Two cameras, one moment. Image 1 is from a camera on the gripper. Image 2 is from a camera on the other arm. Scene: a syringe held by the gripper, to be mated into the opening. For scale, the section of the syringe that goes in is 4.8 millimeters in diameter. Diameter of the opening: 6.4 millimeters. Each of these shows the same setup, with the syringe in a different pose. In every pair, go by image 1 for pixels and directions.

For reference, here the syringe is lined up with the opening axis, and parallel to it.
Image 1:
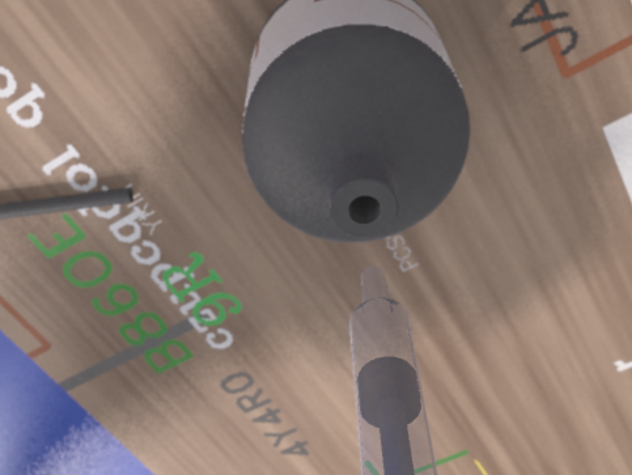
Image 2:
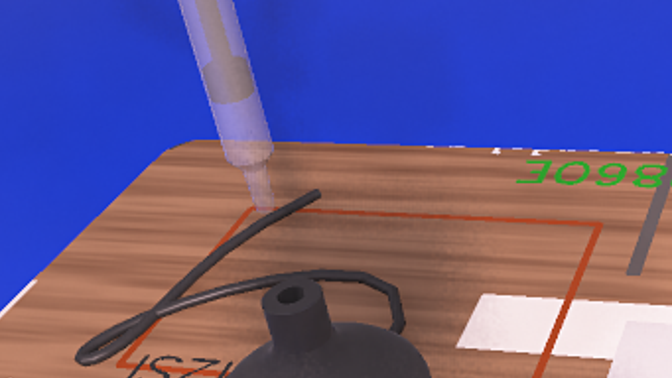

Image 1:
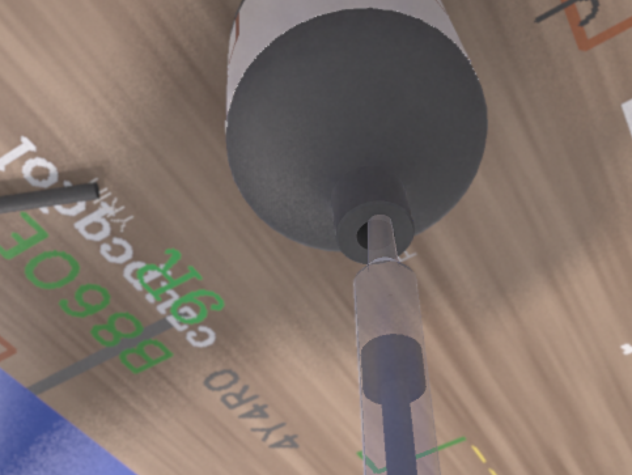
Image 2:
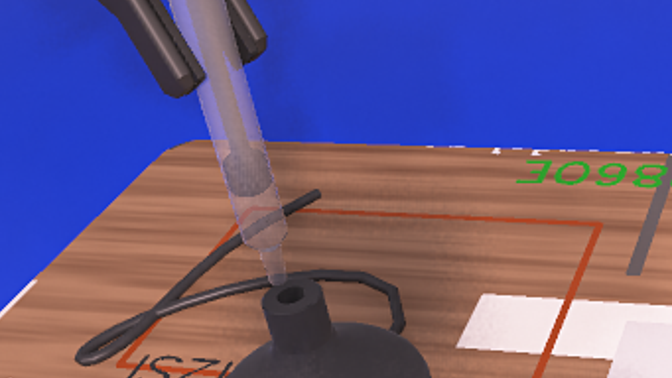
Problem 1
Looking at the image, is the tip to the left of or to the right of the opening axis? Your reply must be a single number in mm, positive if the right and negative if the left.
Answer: 1.1
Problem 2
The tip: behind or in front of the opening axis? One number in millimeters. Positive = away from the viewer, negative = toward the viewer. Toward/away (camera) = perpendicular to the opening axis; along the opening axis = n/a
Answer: -4.0
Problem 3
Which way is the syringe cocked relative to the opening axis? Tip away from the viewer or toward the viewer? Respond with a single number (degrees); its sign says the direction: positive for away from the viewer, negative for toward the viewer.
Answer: -6
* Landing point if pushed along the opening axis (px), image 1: x=377, y=215
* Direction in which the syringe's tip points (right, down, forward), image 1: [0.01, -0.76, 0.65]

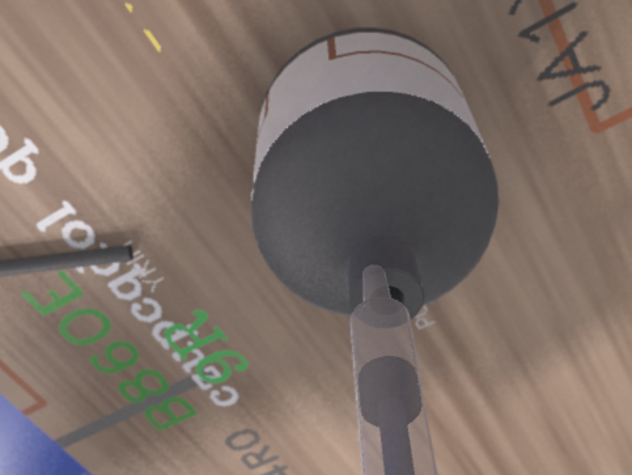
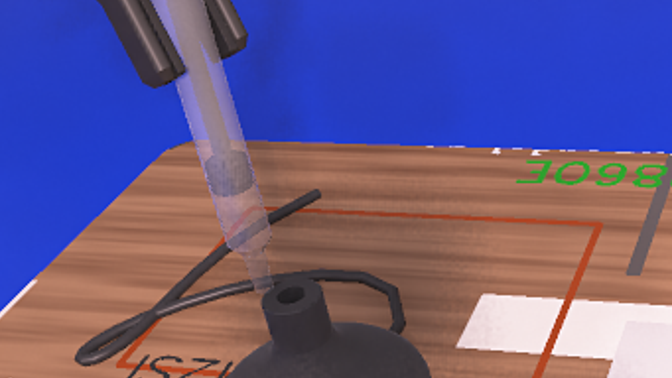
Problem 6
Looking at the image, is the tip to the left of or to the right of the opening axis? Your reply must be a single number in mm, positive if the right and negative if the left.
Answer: -1.6
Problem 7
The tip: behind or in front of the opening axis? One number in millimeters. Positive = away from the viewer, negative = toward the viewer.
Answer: -6.5
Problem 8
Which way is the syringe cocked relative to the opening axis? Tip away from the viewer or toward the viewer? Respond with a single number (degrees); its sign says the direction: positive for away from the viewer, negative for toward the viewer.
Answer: 0
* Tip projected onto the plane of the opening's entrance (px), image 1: x=373, y=271
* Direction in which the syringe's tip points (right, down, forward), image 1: [0.01, -0.61, 0.79]

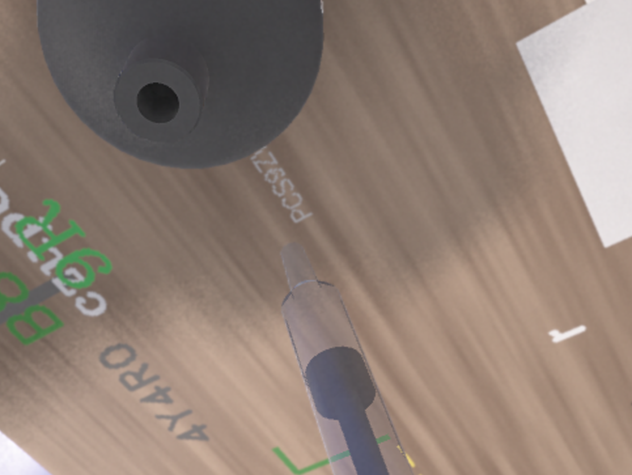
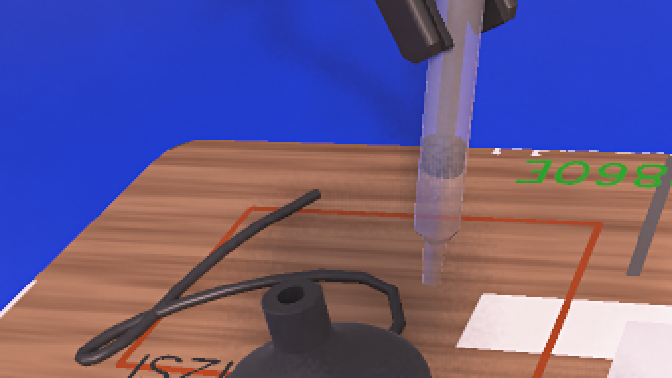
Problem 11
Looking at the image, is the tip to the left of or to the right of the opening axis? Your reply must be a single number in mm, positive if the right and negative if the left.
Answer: 24.2
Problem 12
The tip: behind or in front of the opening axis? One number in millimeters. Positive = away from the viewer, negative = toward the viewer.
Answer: 20.5
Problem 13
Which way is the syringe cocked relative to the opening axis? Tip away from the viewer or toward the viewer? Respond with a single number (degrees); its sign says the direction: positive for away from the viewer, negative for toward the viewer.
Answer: -4
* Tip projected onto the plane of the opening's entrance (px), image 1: x=292, y=242
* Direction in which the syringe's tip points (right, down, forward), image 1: [-0.23, -0.68, 0.70]

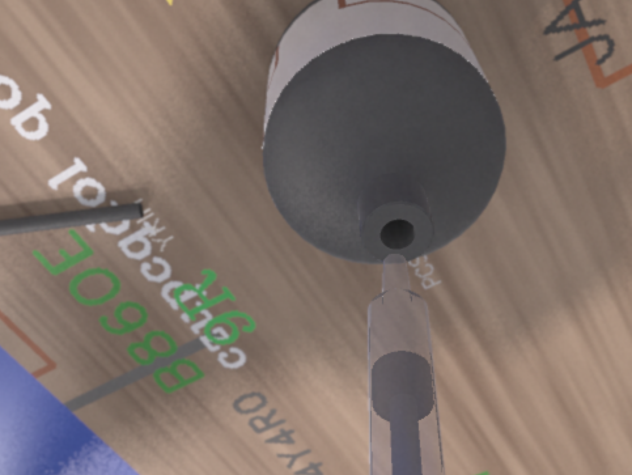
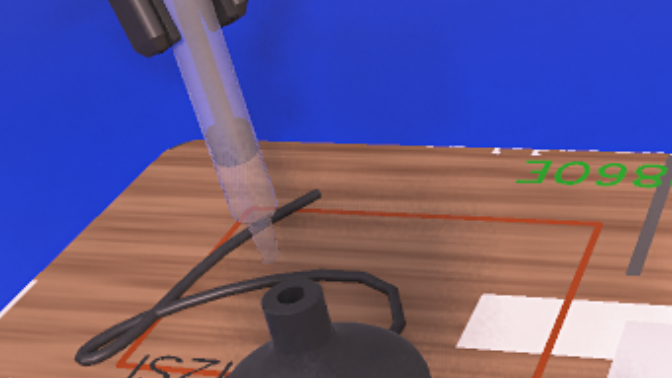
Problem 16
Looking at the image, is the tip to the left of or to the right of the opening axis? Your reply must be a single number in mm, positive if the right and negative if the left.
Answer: -1.4
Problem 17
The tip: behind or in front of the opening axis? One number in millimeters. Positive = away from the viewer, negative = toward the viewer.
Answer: -1.1
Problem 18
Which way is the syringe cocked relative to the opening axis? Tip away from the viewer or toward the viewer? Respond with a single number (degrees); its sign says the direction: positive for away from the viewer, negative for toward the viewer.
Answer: -2
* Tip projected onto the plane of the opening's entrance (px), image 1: x=389, y=230
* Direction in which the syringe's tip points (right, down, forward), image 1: [0.06, -0.64, 0.76]
